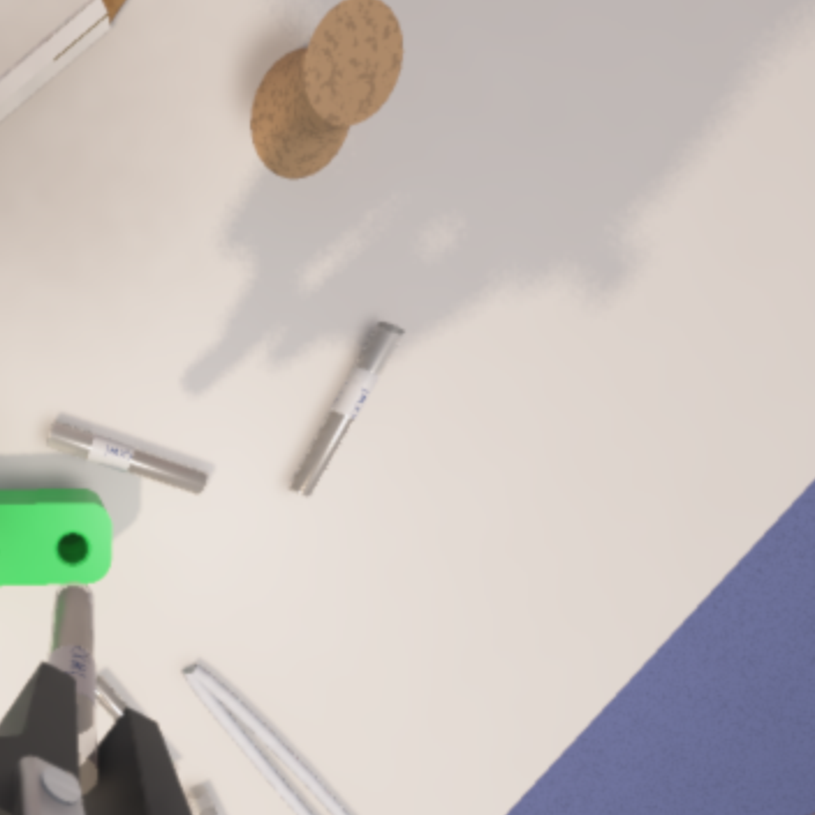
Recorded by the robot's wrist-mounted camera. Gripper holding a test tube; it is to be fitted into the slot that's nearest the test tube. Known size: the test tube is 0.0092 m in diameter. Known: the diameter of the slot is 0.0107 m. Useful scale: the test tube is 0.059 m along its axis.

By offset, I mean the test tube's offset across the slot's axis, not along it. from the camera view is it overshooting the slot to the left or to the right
to the left
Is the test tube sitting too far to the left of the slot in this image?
Yes
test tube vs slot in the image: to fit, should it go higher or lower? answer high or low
low
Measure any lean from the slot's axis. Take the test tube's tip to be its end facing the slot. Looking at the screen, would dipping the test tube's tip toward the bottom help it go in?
Yes
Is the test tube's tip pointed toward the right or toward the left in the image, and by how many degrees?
Toward the right, 4.0°
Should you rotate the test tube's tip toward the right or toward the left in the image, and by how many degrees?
Toward the left, 4.0°
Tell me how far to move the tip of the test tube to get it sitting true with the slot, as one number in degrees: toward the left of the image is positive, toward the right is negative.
4.0°
